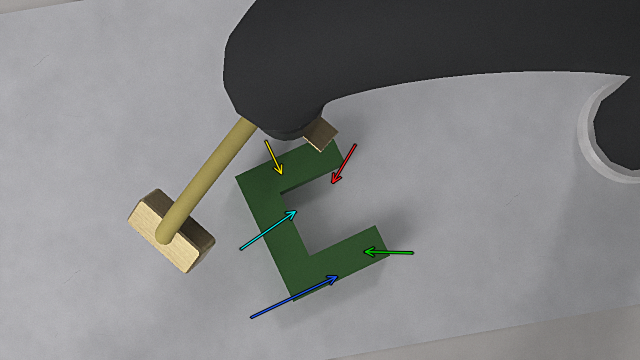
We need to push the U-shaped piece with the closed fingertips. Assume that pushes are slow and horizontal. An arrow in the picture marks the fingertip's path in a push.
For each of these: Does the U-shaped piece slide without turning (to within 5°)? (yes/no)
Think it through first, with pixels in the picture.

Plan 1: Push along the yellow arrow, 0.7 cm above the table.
Center of mass: (304, 220)
Path: (266, 141) to (281, 173)
The line of the push goes through the center of mass.
That leaves almost no lever to turn it.
Answer: yes
